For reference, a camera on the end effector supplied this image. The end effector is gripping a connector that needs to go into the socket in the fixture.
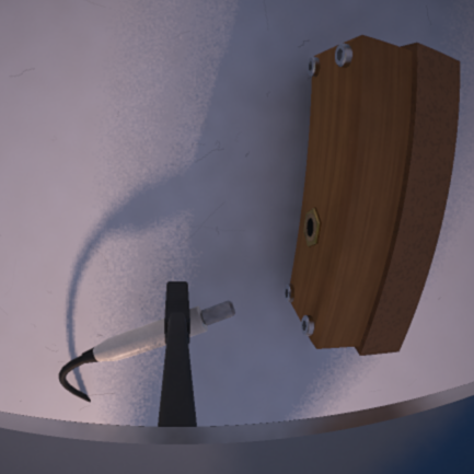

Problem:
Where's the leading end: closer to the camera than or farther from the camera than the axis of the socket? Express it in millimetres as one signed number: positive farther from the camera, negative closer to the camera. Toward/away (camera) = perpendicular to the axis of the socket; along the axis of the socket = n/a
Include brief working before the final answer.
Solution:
Leading end at [233, 307], socket at [310, 227]
Gap along the axis ≈ 23.3 mm
Pushed straight in, it lands at [300, 307]
Its miss has a component of 8.6 px farther from the camera
Scale that way ≈ 1.12 px/mm
Offset = 8.6 / 1.12 = 7.7 mm
So: 7.7

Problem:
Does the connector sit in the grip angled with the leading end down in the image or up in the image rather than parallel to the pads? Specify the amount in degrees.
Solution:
Up, 24°

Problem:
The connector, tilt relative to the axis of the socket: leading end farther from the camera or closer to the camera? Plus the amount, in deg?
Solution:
Closer, 11°

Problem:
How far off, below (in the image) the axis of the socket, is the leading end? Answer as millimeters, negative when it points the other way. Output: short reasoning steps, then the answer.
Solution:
Leading end at [233, 307], socket at [310, 227]
Gap along the axis ≈ 23.3 mm
Pushed straight in, it lands at [300, 307]
Its miss has a component of 80.1 px down in the image
Scale that way ≈ 3.07 px/mm
Offset = 80.1 / 3.07 = 26.1 mm
So: 26.1
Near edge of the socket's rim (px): [313, 226]
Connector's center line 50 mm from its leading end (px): [102, 352]
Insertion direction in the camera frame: [1.00, 0.02, -0.01]
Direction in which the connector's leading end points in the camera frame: [0.91, -0.36, -0.19]
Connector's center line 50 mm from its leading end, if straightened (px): [82, 303]
